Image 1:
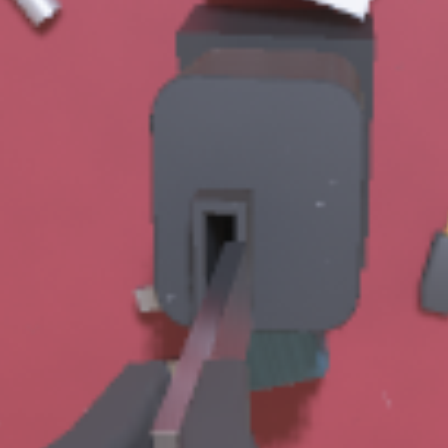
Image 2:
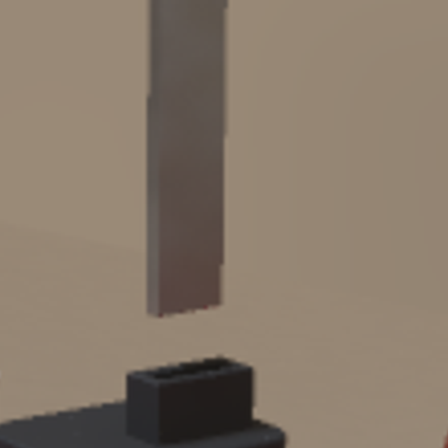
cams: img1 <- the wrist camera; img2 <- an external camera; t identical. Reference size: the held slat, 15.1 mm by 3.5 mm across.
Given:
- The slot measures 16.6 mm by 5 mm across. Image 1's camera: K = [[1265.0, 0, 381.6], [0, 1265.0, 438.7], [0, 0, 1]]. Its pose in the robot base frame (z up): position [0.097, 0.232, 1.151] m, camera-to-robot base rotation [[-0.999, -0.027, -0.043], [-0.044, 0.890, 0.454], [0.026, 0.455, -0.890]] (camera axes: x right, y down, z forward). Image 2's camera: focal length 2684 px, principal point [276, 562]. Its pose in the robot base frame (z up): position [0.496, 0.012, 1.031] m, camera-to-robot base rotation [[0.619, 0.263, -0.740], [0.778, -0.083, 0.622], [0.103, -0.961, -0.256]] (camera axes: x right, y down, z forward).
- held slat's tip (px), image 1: [239, 285]
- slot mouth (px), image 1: [220, 262]
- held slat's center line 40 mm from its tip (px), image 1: [217, 356]
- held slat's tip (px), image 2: [184, 310]
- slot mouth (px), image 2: [190, 369]
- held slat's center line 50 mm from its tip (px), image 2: [187, 32]
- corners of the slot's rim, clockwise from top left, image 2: [145, 372], [219, 360], [235, 365], [161, 378]
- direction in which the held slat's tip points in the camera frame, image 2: [-0.02, 0.95, 0.32]
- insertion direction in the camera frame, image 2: [-0.02, 0.95, 0.32]
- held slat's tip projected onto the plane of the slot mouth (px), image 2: [183, 363]
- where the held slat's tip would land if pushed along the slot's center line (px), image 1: [243, 271]

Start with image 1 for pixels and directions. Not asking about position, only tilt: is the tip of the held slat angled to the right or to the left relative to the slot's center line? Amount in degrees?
0°

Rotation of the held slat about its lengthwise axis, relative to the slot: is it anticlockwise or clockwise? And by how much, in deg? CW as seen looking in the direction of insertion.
anticlockwise, 4°

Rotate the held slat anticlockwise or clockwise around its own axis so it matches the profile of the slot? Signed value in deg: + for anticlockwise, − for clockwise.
-4

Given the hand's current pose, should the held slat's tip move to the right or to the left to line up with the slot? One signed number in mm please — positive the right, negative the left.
-4.0

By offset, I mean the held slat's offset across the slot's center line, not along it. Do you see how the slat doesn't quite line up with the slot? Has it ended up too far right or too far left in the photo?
It's ended up too far right.
